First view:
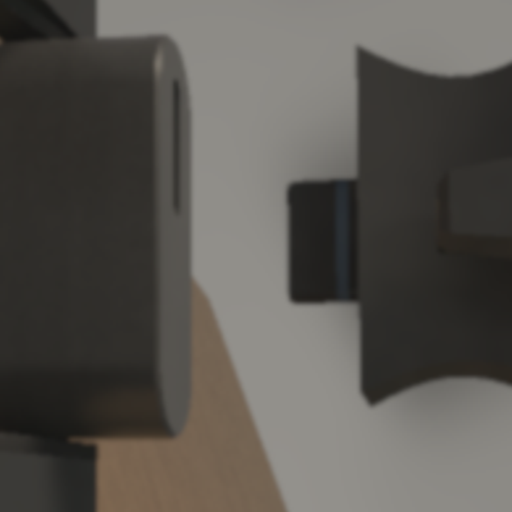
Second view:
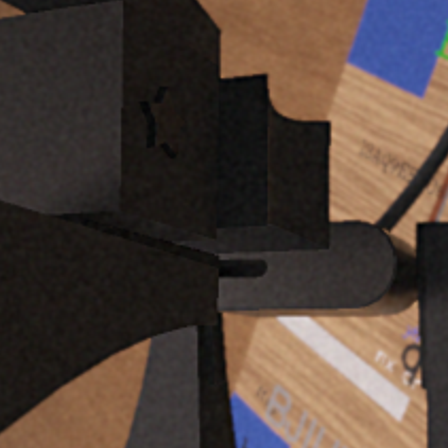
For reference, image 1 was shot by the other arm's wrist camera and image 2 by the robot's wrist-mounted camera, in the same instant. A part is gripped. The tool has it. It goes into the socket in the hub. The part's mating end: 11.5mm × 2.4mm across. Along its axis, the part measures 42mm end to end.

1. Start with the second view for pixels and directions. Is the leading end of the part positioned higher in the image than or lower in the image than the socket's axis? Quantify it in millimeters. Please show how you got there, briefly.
Tip at (245, 202), socket at (230, 268)
Gap along the axis ≈ 8.9 mm
Pushed straight in, it lands at (273, 214)
Its miss has a component of 65.4 px toward the top of the picture
Scale that way ≈ 6.85 px/mm
Offset = 65.4 / 6.85 = 9.5 mm
Final answer: 9.5 mm higher
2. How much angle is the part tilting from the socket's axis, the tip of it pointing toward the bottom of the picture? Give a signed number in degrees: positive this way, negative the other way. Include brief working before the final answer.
Tip at (245, 202)
30 mm back along its center line: (112, 146)
If it were straight, that would be at (115, 145)
The difference has a component of 2.3 px toward the bottom of the picture
At about 9.86 px/mm, that's 2.3 / 9.86 = 0.2 mm
Its rear end leans asin(0.2 / 30) = 0° that way
Final answer: 0
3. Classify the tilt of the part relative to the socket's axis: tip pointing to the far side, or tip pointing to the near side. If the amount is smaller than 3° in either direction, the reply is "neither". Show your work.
If it were straight, the part would be seen about 28° from end-on
It's seen about 29° from end-on
Its rear end leans 29 - 28 = 1° to the far side, so its tip points to the near side
Final answer: neither
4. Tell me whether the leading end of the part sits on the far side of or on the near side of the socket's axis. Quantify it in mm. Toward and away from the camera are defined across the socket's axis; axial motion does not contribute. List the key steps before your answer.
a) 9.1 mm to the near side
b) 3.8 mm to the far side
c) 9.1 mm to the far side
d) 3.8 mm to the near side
The second view: tip at (245, 202), socket at (230, 268)
The first view: tip at (288, 243), socket at (176, 147)
Let g be the gap along the axis, d the offset away from the second view's camera, and s the offset downward in the second view
s ≈ -9.5 mm
In the second view it looks 0.1 mm out along the axis: 0.47 g + 0.88 d + 0.07 s = 0.1
In the first view it looks 9.8 mm out along the axis: 0.98 g + 0.14 d - 0.18 s = 9.8
Solving: g = 8.8 mm, d = -3.8 mm
Final answer: d
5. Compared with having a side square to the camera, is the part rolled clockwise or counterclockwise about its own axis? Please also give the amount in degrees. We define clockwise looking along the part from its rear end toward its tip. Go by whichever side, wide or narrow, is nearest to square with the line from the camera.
23° counterclockwise
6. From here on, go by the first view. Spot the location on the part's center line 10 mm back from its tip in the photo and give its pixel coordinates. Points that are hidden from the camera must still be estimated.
(396, 238)
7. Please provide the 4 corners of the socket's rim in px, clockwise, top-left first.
(173, 74), (180, 86), (180, 218), (173, 210)
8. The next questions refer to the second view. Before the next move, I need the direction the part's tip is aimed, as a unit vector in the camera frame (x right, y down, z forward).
[0.32, 0.01, 0.95]
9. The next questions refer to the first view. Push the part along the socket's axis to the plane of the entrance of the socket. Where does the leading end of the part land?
(196, 246)
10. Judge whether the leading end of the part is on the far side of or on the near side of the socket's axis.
Far side
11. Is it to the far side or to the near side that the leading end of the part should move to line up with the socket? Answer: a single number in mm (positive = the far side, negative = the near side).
-5.6
